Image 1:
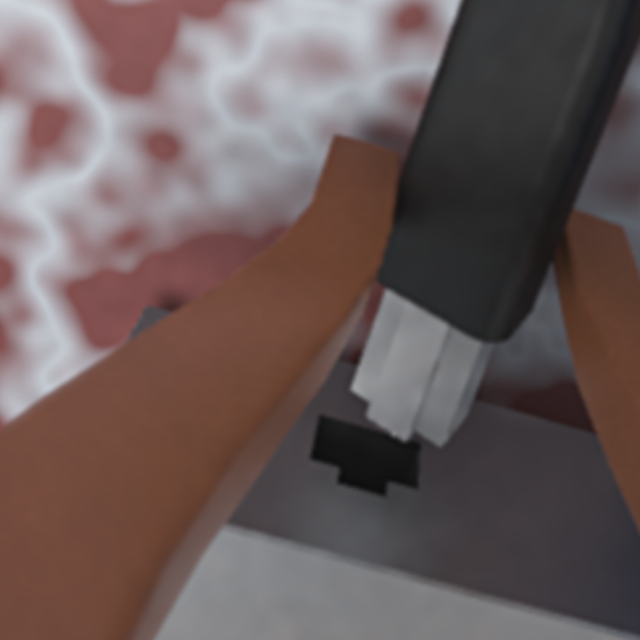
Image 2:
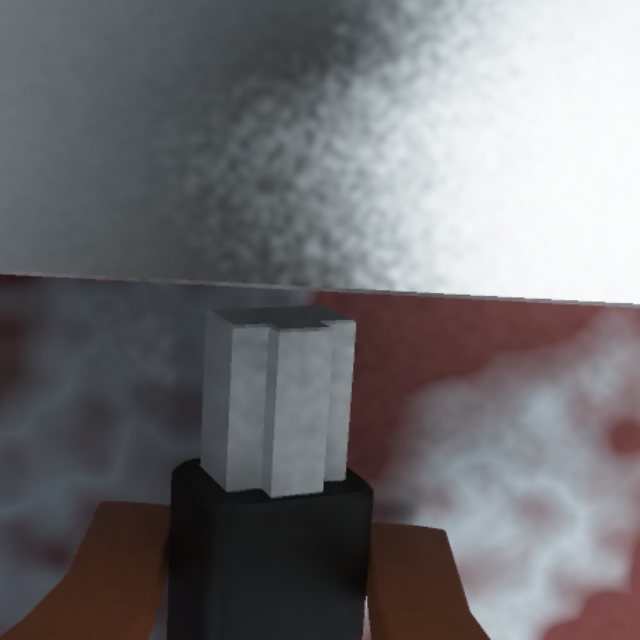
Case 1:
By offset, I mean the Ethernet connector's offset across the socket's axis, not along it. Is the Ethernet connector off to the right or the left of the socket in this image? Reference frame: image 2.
The left
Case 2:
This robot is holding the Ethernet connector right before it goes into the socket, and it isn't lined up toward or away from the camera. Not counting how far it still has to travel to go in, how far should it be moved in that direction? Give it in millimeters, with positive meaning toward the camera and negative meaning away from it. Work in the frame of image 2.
+2.3 mm
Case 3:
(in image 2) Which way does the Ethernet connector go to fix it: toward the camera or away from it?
Toward the camera, 2.3 mm.
